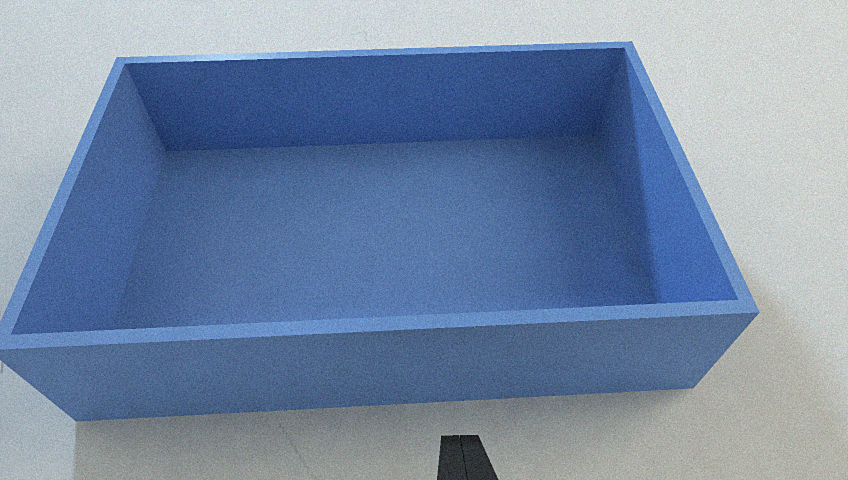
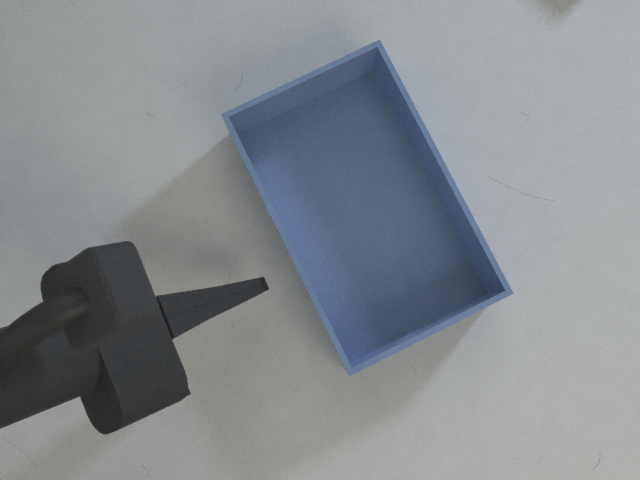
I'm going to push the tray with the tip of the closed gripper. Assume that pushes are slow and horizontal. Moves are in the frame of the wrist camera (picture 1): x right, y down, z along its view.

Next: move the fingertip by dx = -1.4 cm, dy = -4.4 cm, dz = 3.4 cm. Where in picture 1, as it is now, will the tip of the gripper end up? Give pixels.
(405, 281)

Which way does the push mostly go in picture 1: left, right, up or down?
up

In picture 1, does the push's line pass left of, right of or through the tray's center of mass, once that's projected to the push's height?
Through it

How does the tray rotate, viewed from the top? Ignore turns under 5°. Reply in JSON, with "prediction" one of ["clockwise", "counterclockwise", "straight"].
{"prediction": "straight"}

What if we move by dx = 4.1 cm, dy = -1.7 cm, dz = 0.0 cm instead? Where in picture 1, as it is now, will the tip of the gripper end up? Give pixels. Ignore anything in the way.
(623, 394)

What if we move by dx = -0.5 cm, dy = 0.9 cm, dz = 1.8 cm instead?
(436, 470)
